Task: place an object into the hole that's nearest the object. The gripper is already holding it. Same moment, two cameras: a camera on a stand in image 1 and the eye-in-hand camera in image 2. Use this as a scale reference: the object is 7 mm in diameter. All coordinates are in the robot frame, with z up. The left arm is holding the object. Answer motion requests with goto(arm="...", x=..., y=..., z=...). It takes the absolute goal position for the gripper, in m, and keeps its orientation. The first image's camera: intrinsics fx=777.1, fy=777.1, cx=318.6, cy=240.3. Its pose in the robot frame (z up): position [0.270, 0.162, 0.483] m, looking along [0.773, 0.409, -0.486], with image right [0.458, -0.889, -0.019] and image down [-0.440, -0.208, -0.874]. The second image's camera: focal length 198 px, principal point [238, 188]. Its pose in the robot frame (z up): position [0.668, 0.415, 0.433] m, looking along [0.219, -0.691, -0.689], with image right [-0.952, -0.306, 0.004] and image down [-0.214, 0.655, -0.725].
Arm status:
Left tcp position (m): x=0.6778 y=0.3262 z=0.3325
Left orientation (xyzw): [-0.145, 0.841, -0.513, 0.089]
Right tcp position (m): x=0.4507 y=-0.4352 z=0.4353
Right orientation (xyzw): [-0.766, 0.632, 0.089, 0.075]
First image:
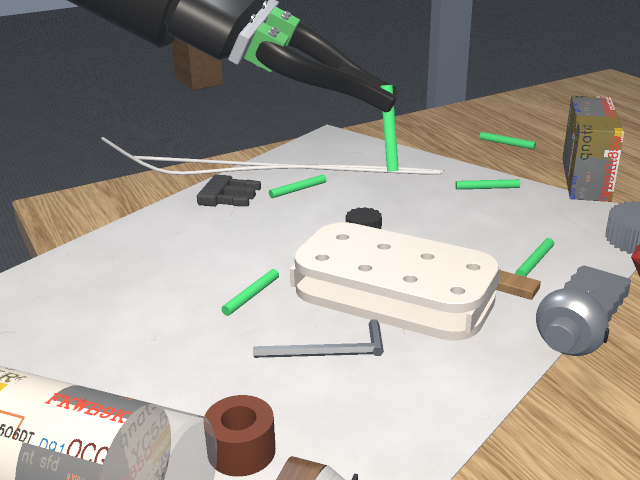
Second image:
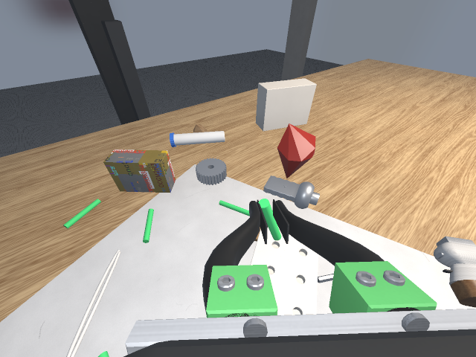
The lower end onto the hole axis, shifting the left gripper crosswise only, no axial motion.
goto(arm="left", x=0.6765, y=0.3301, z=0.3325)

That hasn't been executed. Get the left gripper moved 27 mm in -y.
goto(arm="left", x=0.6778, y=0.2992, z=0.3325)
